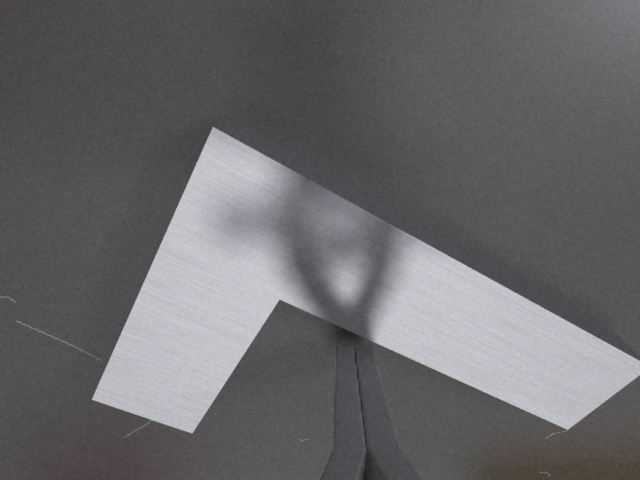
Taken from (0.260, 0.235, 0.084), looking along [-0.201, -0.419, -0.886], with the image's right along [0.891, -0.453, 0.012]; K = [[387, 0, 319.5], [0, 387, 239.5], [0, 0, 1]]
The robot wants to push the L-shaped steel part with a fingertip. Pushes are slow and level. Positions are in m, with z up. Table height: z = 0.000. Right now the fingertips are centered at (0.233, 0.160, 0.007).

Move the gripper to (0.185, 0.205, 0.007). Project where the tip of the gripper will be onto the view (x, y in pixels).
(103, 312)

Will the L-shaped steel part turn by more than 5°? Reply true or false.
true
